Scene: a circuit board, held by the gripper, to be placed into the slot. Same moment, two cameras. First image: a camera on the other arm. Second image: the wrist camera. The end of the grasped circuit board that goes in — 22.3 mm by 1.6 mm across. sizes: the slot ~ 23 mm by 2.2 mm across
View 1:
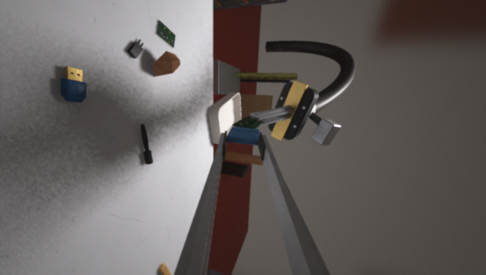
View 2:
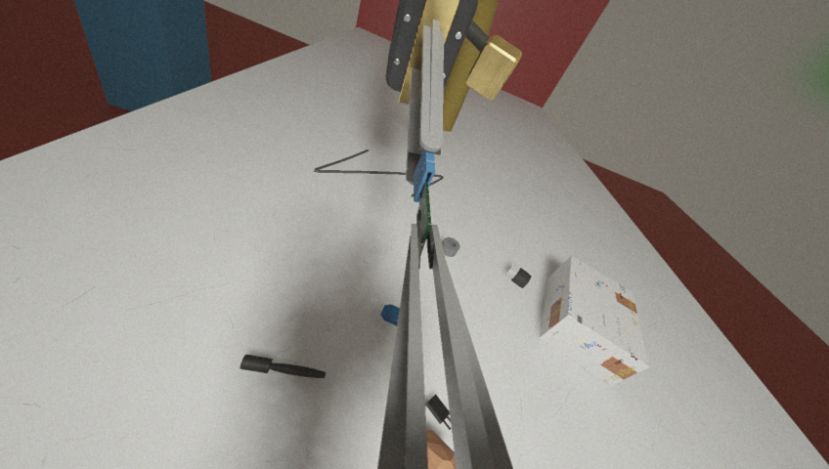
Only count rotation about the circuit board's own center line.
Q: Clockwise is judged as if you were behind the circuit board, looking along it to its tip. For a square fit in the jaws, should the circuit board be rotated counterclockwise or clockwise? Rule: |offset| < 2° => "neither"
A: Counterclockwise
